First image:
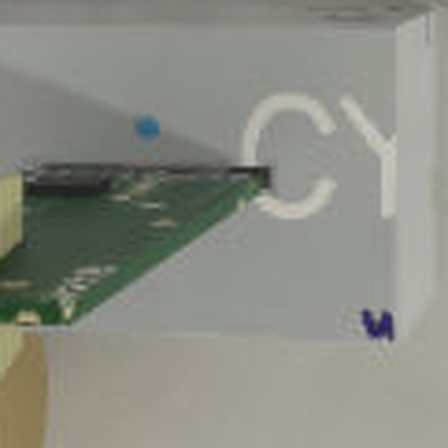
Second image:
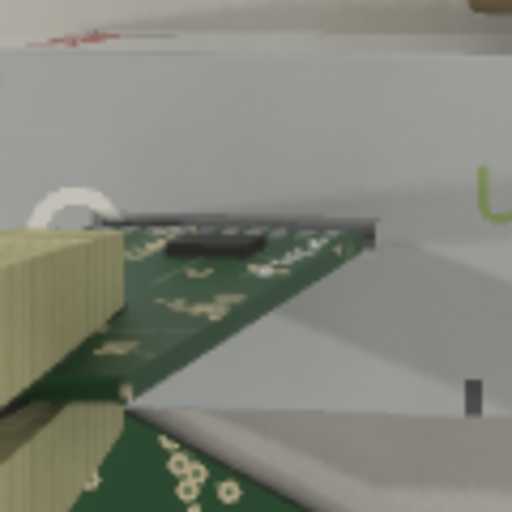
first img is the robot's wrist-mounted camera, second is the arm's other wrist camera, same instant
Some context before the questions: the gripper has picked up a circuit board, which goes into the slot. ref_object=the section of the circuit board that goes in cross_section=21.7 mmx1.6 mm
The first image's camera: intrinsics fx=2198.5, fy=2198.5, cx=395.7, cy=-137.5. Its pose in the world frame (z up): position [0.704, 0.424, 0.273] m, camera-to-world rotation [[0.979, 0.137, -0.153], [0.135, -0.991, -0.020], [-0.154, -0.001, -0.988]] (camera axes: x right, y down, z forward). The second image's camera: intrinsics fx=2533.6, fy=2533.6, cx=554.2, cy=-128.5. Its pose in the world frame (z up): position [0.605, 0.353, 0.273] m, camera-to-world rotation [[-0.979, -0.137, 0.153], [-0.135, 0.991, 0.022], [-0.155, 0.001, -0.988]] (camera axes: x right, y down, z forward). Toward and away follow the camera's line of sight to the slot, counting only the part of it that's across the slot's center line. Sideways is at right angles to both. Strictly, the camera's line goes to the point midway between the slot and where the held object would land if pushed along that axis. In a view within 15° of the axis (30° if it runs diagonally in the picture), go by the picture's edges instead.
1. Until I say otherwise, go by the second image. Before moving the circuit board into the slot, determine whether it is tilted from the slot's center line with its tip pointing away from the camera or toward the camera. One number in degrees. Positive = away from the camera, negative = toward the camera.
0.0
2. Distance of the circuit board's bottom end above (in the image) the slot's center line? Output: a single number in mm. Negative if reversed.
0.1
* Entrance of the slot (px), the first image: (148, 176)
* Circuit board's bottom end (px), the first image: (142, 181)
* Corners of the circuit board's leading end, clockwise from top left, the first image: (25, 169), (262, 174), (262, 193), (25, 187)
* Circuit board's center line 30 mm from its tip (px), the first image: (36, 237)
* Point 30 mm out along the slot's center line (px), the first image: (44, 231)
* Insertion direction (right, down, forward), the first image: [0.15, 0.00, 0.99]
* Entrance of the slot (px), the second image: (235, 235)
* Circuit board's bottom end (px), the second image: (227, 237)
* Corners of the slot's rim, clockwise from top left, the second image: (100, 219), (373, 225), (373, 251), (100, 244)
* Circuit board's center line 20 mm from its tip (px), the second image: (146, 278)
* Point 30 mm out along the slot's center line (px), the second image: (110, 299)
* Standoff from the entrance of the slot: 2.2 mm
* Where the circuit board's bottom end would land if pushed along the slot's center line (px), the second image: (235, 233)
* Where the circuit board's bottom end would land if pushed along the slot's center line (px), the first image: (149, 177)
